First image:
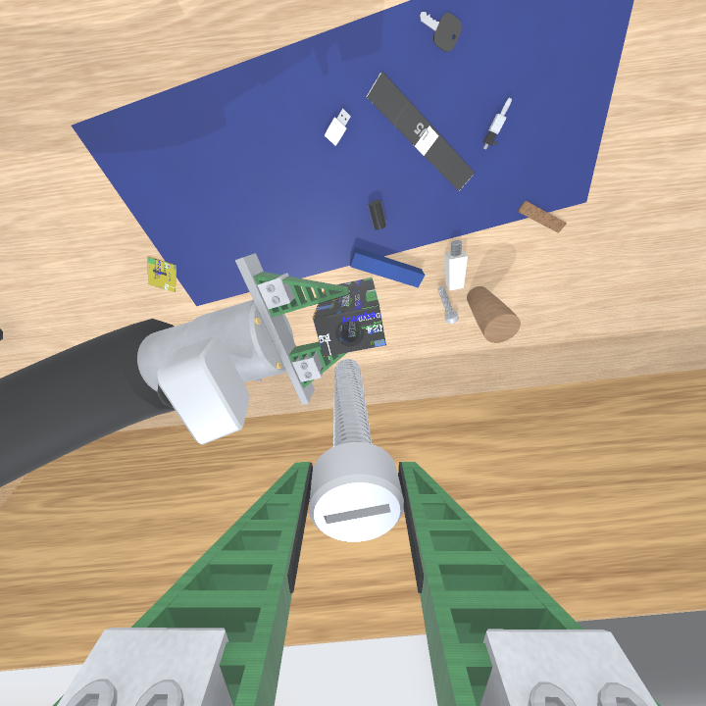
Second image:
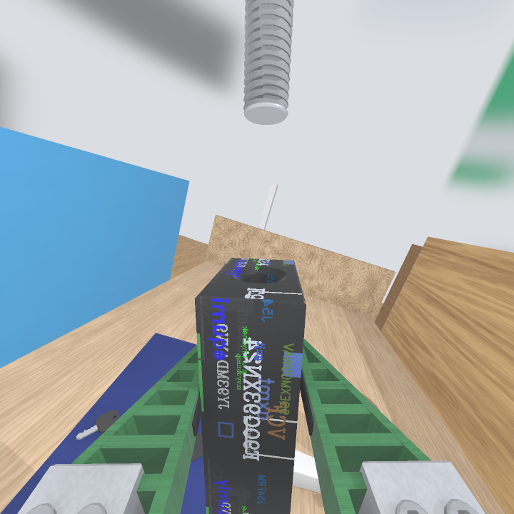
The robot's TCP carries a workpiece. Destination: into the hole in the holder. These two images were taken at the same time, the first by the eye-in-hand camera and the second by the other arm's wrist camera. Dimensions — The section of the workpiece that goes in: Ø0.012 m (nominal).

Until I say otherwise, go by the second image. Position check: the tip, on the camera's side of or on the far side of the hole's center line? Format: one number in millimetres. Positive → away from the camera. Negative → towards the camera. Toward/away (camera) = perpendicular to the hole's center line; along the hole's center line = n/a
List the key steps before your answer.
The second image: tip at (265, 116), hole at (259, 273)
The first image: tip at (347, 369), hole at (349, 333)
Let g be the gap along the axis, d the offset away from the second image's camera, and s the offset to the right in the second image
s ≈ 0.6 mm
In the second image it looks 41.7 mm out along the axis: 0.95 g + 0.31 d = 41.7
In the first image it looks -0.2 mm across the axis (right is positive): 0.95 d + 0.32 s = -0.2
Solving: g = 44.0 mm, d = -0.4 mm
Answer: -0.4
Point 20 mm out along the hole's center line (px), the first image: (349, 347)
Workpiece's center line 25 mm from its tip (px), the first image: (349, 401)
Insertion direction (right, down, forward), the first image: [0.01, -0.42, 0.91]
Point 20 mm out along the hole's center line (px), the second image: (261, 209)
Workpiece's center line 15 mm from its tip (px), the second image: (267, 51)
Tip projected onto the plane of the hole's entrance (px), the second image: (261, 274)
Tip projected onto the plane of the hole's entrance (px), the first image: (349, 334)
